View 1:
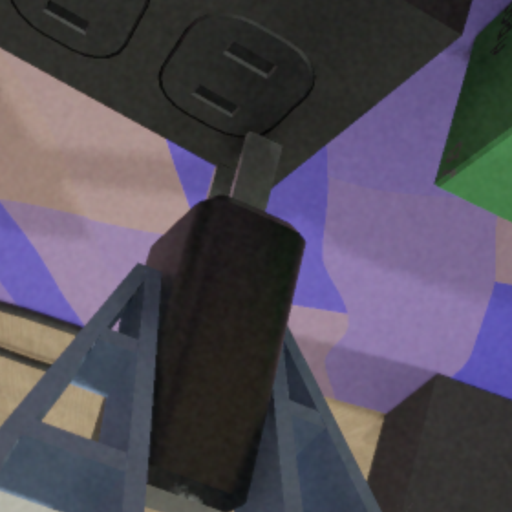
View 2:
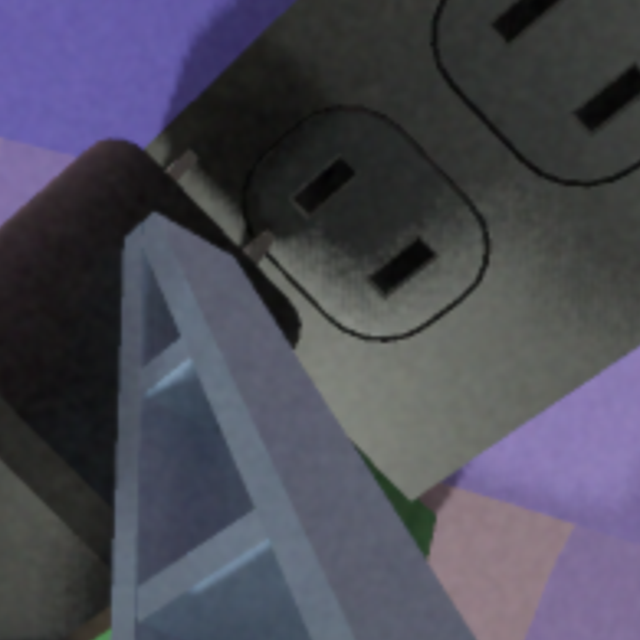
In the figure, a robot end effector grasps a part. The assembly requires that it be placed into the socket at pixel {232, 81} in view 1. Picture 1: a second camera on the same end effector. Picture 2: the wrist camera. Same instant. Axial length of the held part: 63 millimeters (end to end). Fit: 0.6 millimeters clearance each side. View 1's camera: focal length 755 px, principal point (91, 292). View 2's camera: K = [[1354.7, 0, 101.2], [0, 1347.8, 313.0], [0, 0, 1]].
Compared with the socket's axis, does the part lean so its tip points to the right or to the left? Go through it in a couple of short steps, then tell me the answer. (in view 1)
Tip at (247, 154)
50 mm back along its center line: (175, 418)
If it were straight, that would be at (147, 406)
The difference has a component of 30.8 px to the right
At about 6.46 px/mm, that's 30.8 / 6.46 = 4.8 mm
Its tail end leans asin(4.8 / 50) = 6° that way, so its tip points to the left
So: Left
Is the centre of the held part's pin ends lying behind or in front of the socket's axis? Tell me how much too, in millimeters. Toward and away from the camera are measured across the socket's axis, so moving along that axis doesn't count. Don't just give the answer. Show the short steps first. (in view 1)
View 1: tip at (247, 154), socket at (232, 81)
View 2: tip at (215, 208), socket at (362, 227)
Let g be the gap along the axis, d the offset away from view 1's camera, and s the offset to the right in view 1
s ≈ 7.2 mm
In view 1 it looks 10.6 mm out along the axis: 0.78 g + 0.63 d - 0.02 s = 10.6
In view 2 it looks -16.0 mm across the axis (right is positive): -0.98 d - 0.18 s = -16.0
Solving: g = 1.7 mm, d = 15.0 mm
So: 15.0 mm behind
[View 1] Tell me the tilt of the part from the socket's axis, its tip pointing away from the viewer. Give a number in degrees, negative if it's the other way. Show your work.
Tip at (247, 154)
50 mm back along its center line: (175, 418)
If it were straight, that would be at (147, 406)
The difference has a component of 1.4 px away from the viewer
At about 1.65 px/mm, that's 1.4 / 1.65 = 0.8 mm
Its tail end leans asin(0.8 / 50) = 1° that way, so its tip points toward the viewer
So: -1
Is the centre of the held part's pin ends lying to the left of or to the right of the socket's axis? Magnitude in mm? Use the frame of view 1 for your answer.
7.2 mm right
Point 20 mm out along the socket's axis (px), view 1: (190, 179)
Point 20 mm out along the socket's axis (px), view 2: (331, 293)
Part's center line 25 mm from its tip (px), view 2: (137, 303)
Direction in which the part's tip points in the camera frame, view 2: [0.38, -0.45, 0.81]
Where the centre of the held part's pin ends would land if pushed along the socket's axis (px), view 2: (219, 203)
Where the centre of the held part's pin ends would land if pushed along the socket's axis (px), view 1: (250, 147)
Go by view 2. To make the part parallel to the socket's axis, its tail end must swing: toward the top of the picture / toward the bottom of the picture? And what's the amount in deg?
4 deg up
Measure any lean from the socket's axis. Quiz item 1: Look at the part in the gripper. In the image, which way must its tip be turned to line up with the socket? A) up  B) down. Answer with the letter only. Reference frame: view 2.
B
